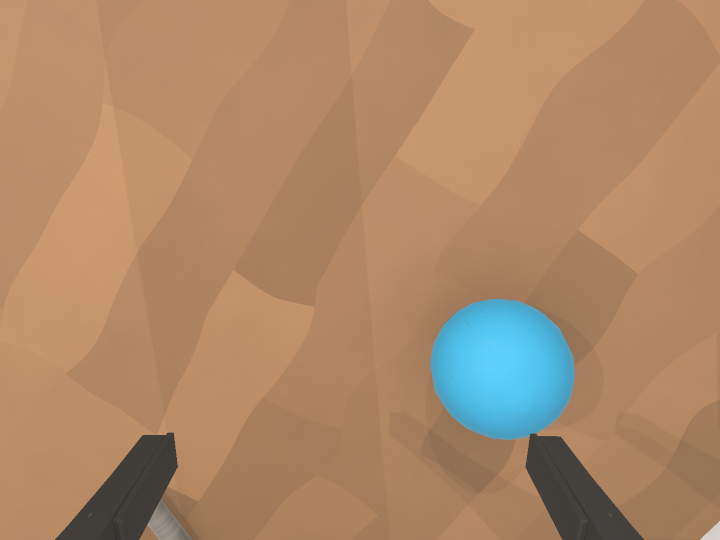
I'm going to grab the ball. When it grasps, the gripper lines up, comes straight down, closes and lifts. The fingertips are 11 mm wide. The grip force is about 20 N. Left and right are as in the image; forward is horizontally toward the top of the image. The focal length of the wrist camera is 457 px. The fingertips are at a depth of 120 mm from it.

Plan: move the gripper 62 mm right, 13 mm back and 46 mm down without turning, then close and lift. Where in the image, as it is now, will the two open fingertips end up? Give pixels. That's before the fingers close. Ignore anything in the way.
(396, 393) and (644, 394)

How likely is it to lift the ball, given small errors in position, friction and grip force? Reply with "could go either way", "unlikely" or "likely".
unlikely

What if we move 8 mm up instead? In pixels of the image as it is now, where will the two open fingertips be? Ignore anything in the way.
(164, 470) and (538, 471)

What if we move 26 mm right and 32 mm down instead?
(293, 384) and (572, 385)

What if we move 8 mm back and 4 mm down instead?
(185, 462) and (518, 463)

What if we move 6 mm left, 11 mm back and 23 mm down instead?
(187, 430) and (477, 431)

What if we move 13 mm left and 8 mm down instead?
(140, 429) and (470, 430)

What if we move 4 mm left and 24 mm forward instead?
(150, 368) and (523, 369)

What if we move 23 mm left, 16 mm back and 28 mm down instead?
(141, 434) and (421, 434)
